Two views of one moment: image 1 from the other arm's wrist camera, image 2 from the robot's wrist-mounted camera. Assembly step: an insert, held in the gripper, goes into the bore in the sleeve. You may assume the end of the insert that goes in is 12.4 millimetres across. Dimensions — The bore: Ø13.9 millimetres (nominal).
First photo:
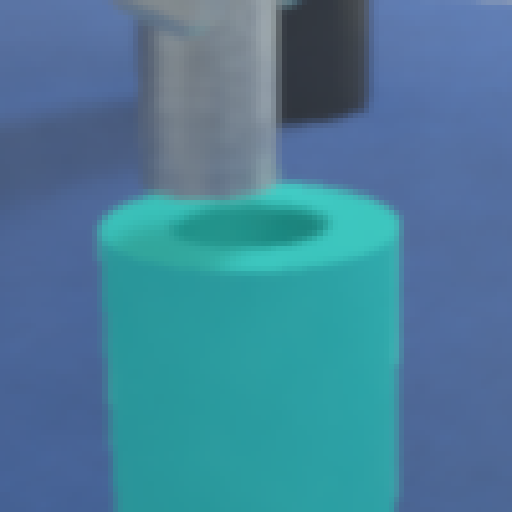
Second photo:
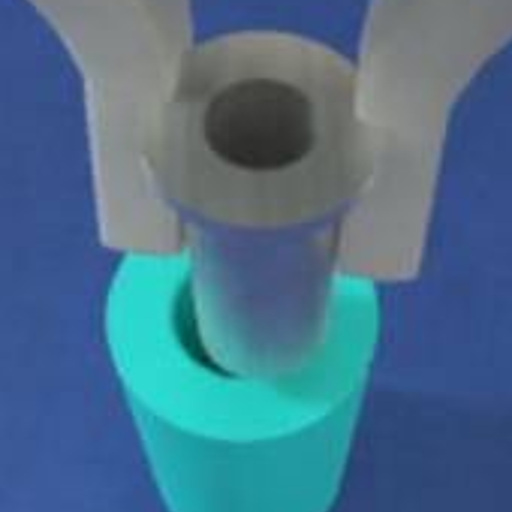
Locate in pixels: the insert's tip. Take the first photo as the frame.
x=209, y=181
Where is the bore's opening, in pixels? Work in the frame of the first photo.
x=249, y=223
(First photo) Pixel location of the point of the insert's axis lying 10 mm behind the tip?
x=206, y=72
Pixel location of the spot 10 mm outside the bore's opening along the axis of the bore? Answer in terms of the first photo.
x=247, y=117
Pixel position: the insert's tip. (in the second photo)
x=263, y=321
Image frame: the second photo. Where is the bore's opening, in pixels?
x=241, y=312
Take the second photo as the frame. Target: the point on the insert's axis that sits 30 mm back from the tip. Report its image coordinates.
x=261, y=147
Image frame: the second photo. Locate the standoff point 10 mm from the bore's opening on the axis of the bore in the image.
x=239, y=266
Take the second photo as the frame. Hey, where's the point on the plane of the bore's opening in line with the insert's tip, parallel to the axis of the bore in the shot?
x=263, y=339
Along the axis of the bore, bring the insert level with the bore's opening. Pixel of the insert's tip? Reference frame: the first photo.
x=210, y=227
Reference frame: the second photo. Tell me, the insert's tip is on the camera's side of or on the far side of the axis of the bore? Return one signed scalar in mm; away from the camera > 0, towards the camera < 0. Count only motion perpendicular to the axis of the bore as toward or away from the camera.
-3
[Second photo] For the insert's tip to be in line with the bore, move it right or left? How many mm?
Left, 2 mm
